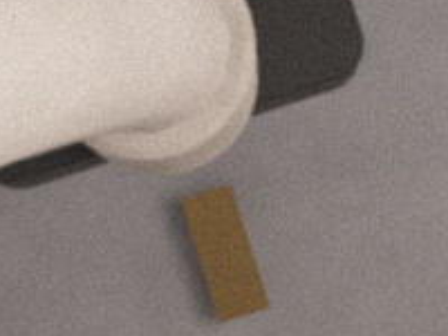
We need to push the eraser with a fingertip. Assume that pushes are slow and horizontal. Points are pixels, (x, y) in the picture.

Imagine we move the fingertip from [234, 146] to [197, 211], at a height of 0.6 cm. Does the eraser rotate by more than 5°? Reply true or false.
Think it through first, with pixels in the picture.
In the picture, it goes mostly down.
The center of mass is at [226, 253].
The push's line passes left of the center of mass.
Pushing down, left of the center of mass, turns it counterclockwise.
Answer: true
